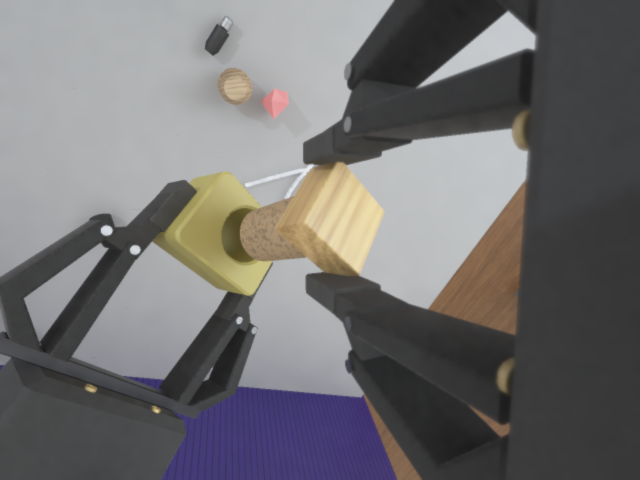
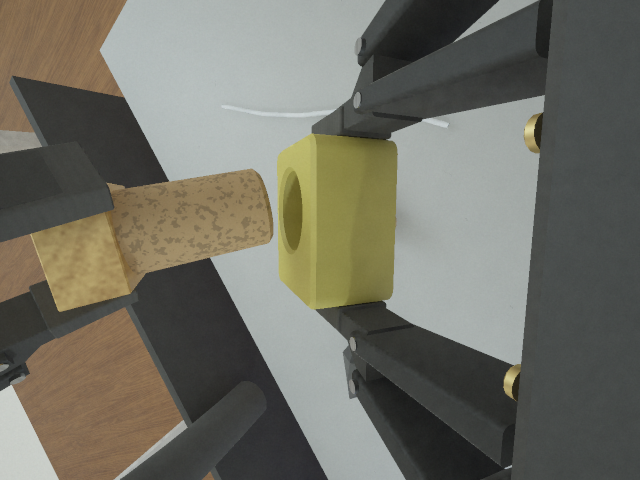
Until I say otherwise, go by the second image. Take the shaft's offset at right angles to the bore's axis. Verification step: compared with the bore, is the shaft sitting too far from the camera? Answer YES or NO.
YES
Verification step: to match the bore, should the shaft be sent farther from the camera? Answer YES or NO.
NO
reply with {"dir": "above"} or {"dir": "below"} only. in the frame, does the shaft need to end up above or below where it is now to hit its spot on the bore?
{"dir": "below"}
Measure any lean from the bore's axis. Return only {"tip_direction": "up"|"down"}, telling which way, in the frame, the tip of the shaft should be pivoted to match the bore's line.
{"tip_direction": "down"}
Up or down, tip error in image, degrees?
Up 11°
